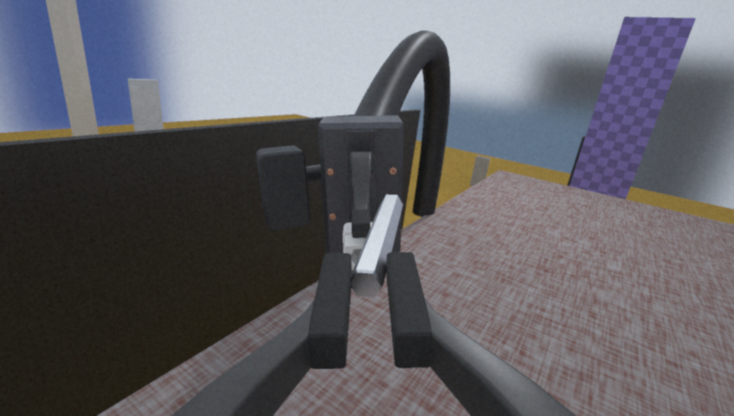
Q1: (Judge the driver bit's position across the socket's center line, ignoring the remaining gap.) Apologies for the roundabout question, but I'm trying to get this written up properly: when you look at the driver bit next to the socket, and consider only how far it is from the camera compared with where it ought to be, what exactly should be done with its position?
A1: Move it farther from the camera
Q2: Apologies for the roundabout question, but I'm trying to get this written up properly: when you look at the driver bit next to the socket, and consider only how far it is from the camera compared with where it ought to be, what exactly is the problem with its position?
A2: It's too close to the camera
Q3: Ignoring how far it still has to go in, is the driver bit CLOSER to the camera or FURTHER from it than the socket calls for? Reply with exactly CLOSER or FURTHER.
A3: CLOSER
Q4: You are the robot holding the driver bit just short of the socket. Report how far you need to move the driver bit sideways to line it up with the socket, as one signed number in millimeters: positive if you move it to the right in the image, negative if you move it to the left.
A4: -16.1 mm
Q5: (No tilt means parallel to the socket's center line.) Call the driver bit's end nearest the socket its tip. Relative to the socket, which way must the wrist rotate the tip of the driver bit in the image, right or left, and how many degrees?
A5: Left, 10.2 degrees
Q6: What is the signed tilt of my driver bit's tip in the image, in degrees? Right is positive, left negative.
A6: 10.2°
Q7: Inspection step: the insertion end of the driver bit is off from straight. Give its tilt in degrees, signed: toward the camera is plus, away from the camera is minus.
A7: -2.6°
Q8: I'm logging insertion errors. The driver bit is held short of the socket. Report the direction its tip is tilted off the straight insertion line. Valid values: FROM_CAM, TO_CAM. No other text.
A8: FROM_CAM
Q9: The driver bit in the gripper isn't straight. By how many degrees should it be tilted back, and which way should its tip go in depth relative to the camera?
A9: 2.6°, tip toward the camera
